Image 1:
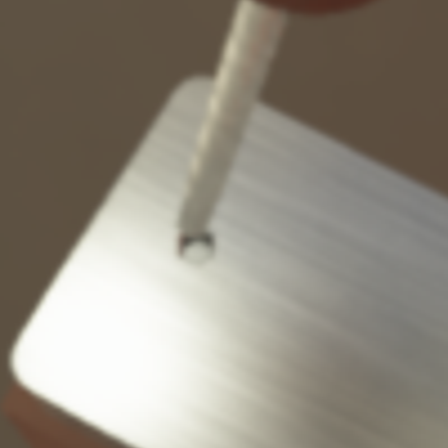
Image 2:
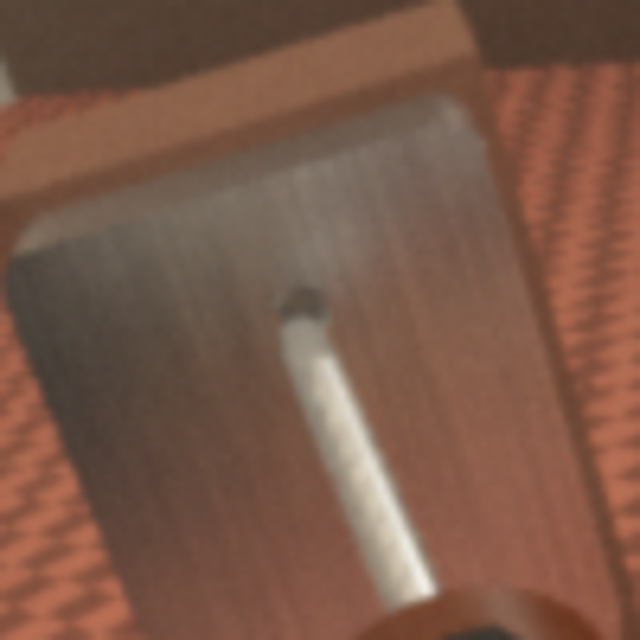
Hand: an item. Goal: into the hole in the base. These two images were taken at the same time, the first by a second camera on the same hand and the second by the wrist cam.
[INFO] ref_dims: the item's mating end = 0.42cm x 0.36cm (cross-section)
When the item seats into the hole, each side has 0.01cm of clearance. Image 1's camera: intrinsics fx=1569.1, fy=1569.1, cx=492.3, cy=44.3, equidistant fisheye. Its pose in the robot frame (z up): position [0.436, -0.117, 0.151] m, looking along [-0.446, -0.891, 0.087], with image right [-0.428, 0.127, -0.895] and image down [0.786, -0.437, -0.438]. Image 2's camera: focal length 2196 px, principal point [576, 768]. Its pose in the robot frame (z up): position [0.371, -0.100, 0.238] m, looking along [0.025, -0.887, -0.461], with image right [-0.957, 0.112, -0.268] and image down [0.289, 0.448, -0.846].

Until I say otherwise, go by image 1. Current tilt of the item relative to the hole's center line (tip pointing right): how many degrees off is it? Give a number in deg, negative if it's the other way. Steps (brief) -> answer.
Tip at [192, 222]
30 mm back along its center line: [229, 111]
If it were straight, that would be at [178, 120]
The difference has a component of 52.7 px right
At about 10.2 px/mm, that's 52.7 / 10.2 = 5.2 mm
Its rear end leans asin(5.2 / 30) = 10° that way, so its tip points left
Final answer: -10
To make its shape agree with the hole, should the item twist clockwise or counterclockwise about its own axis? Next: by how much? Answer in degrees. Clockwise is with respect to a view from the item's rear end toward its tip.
Hard to tell from this view: somewhere between 8° counterclockwise and 39° counterclockwise. A closer look or another angle would help.
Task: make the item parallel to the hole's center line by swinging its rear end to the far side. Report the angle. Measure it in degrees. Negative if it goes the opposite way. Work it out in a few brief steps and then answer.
Tip at [192, 222]
30 mm back along its center line: [229, 111]
If it were straight, that would be at [178, 120]
The difference has a component of 3.7 px to the far side
At about 9.41 px/mm, that's 3.7 / 9.41 = 0.4 mm
Its rear end leans asin(0.4 / 30) = 1° that way, so its tip points to the near side
Final answer: -1
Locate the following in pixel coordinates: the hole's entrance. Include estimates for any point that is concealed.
[196, 245]
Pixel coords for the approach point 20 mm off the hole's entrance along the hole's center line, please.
[187, 186]
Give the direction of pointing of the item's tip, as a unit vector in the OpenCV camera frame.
[-0.29, 0.46, 0.84]
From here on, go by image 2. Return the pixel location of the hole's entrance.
[301, 313]
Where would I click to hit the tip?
[301, 337]
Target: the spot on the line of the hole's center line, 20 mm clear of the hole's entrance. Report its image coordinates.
[301, 377]
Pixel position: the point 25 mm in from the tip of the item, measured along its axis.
[351, 453]
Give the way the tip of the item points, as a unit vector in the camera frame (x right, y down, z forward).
[-0.26, -0.52, 0.82]
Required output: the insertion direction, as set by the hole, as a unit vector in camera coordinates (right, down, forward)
[-0.11, -0.45, 0.89]
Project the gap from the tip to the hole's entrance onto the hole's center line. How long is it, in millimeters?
8.2 mm
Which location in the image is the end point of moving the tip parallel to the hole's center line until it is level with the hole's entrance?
[301, 312]
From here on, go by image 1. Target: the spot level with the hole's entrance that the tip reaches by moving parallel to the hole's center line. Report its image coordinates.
[196, 245]
